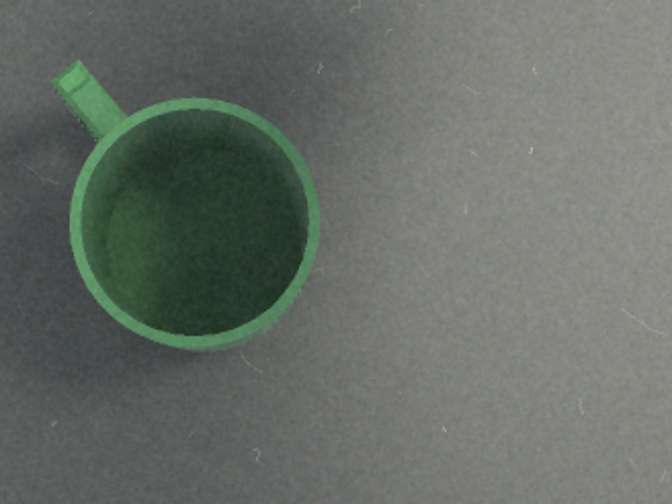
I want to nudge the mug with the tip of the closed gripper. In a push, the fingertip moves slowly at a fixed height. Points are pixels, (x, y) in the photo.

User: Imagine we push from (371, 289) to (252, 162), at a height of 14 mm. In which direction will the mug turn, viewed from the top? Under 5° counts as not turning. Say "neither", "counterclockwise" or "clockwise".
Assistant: counterclockwise
